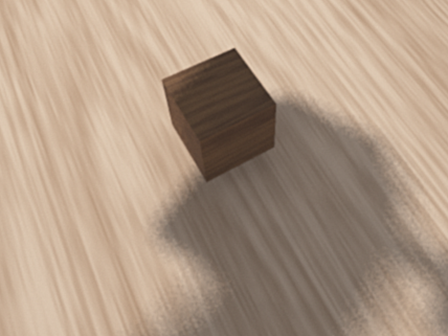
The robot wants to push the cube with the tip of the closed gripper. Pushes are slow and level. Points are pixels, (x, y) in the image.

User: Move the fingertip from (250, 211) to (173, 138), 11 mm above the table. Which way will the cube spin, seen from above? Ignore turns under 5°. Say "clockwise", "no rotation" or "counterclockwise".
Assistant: clockwise
